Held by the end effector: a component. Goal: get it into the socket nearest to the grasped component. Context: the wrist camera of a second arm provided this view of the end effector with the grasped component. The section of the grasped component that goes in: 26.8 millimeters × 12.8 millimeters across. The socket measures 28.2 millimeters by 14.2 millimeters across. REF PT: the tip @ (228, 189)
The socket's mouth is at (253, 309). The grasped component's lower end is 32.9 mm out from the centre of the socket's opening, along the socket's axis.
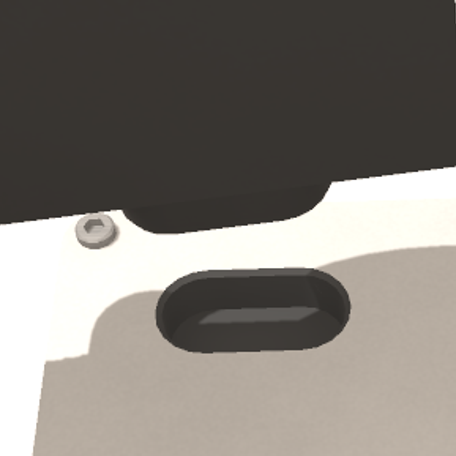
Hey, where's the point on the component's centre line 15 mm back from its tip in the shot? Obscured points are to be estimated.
(193, 95)

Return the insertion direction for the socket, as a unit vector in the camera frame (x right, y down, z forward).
[-0.01, 0.50, 0.87]

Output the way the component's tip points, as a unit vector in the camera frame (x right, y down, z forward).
[0.13, 0.47, 0.87]

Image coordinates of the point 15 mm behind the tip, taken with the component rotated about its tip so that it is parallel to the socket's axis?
(212, 91)

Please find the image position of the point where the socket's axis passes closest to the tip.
(228, 148)

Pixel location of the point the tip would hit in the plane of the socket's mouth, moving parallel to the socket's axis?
(253, 346)

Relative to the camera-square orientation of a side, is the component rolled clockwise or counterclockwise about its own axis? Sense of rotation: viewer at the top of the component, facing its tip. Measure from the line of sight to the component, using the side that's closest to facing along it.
clockwise

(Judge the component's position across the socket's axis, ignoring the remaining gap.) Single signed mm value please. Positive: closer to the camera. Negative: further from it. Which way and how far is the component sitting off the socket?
7

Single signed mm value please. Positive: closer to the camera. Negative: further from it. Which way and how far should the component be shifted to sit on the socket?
-7

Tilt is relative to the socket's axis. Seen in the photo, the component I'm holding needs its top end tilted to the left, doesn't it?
No
